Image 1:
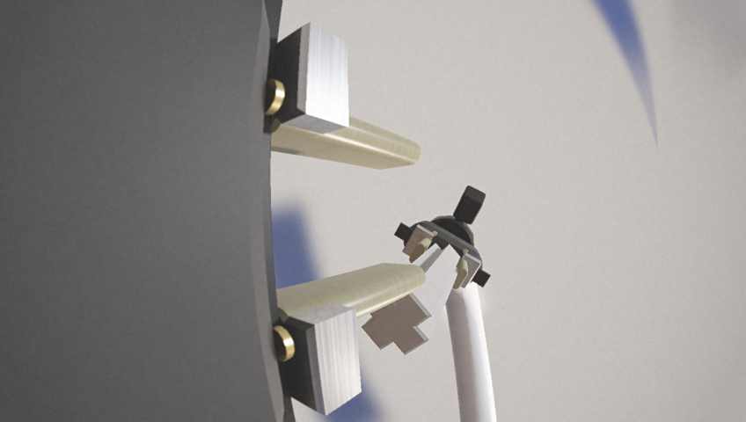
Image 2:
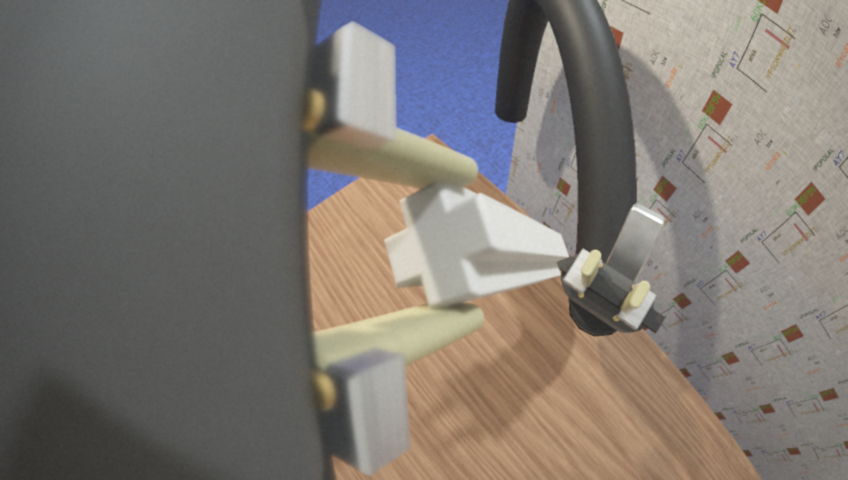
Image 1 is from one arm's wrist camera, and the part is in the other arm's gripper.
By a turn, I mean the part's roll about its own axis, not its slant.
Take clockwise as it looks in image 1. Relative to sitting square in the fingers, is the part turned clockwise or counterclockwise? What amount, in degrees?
clockwise, 19°
